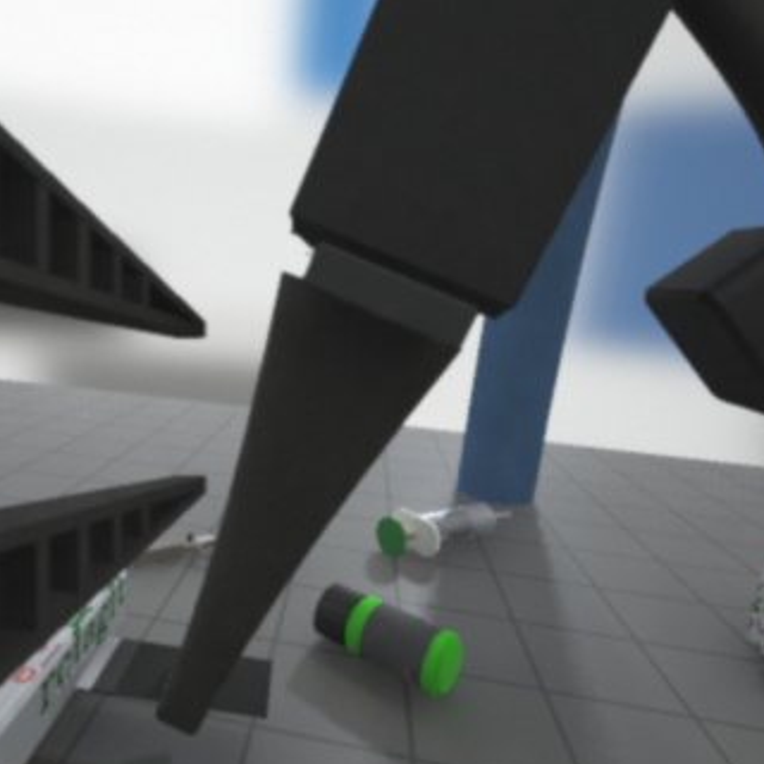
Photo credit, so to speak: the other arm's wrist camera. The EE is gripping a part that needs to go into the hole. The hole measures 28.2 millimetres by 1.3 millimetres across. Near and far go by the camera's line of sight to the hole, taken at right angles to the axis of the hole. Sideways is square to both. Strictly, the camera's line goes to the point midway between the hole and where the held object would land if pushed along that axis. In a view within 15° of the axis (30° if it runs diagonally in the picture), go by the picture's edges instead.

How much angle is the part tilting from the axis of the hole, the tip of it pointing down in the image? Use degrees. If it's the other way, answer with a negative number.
1
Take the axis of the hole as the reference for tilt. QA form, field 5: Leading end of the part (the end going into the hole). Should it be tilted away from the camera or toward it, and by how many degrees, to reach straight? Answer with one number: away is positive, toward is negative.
3°
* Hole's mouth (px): (79, 660)
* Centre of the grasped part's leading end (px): (92, 660)
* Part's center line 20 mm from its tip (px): (163, 671)
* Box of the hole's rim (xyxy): [56, 630, 99, 694]
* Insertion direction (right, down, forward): [-0.98, -0.11, 0.16]
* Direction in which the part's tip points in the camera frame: [-0.99, -0.11, 0.10]
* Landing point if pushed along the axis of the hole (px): (82, 658)
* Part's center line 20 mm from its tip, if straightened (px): (162, 672)
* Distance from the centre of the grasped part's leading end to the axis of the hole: 0.18 cm
